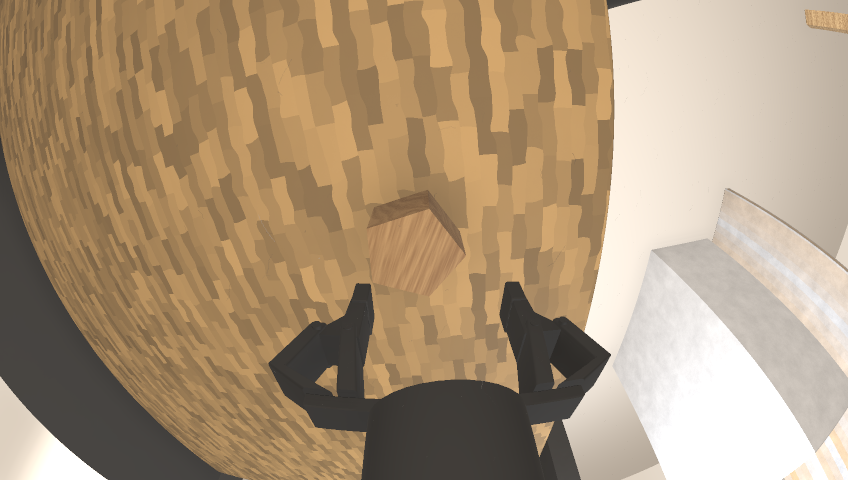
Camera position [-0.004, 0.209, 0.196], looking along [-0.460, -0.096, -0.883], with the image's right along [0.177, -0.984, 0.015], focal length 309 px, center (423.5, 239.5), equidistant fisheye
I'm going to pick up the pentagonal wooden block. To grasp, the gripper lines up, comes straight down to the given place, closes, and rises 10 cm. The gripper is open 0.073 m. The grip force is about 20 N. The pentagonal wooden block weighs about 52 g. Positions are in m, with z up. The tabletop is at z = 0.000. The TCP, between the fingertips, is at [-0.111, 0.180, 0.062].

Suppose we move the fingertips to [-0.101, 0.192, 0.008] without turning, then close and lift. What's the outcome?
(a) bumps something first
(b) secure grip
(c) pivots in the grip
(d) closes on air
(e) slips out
b

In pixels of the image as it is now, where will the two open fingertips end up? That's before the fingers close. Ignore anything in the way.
[366, 238] and [471, 237]

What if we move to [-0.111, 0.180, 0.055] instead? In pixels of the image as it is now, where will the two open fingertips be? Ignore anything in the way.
[374, 293] and [499, 291]

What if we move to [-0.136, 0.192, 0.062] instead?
[350, 329] and [469, 329]

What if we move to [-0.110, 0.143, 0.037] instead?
[435, 283] and [543, 280]

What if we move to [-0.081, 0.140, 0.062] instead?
[454, 267] and [580, 264]
